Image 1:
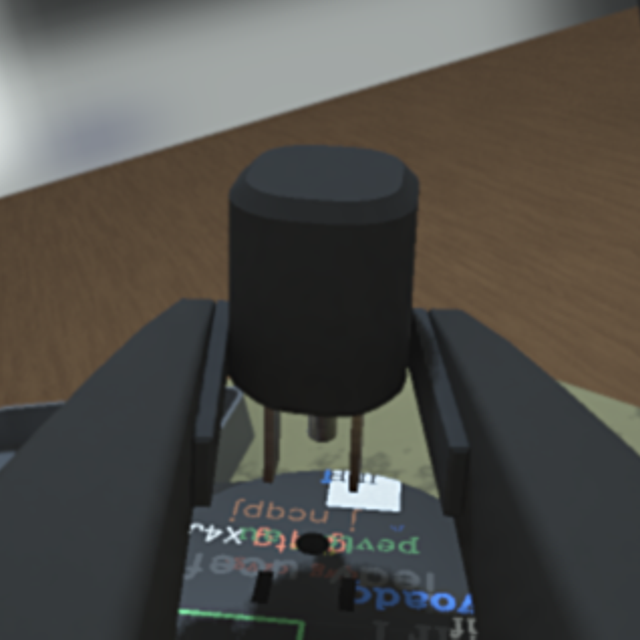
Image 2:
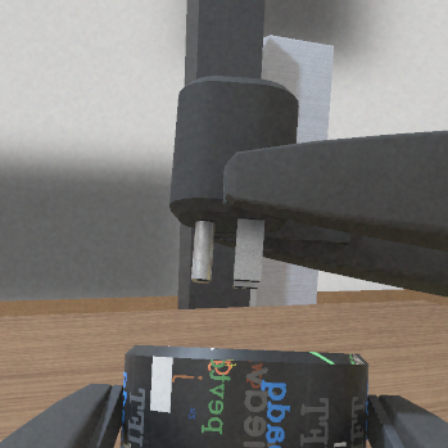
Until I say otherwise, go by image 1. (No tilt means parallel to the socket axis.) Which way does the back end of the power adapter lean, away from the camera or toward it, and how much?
Toward the camera, 2 degrees.
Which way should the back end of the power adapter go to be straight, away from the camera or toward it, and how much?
Away from the camera, 2 degrees.
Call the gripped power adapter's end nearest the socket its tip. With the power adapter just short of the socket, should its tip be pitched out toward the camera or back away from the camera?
Out toward the camera
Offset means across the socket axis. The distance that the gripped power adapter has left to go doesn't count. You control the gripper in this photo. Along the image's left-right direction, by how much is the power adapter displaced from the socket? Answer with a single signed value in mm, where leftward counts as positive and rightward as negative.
-1.2 mm
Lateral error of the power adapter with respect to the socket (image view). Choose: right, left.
Right
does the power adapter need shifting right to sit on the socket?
no
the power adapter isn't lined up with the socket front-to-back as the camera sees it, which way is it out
back, away from the camera
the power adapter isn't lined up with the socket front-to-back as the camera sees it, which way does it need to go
forward, toward the camera
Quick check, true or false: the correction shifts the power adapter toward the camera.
True
